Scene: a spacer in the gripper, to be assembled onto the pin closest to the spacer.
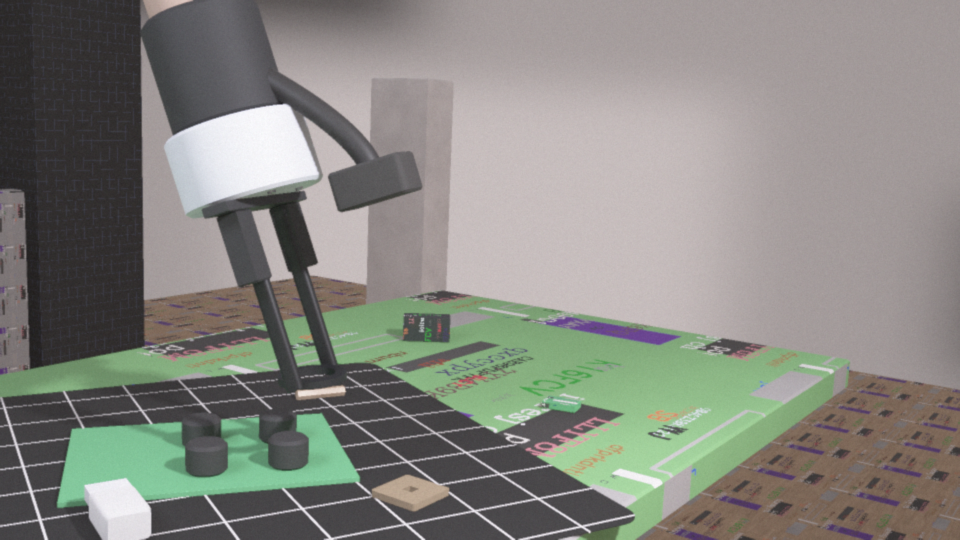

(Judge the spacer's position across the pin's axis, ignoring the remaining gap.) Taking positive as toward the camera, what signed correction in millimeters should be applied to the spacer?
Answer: -6 mm
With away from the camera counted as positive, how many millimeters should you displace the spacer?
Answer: 6 mm
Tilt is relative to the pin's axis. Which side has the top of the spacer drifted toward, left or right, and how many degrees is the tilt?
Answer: Left, 4°
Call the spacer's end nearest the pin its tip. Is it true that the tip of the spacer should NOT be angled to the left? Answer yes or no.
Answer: no
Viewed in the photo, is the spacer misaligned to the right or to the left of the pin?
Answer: Right
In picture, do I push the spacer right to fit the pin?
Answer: No
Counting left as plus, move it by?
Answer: 14 mm
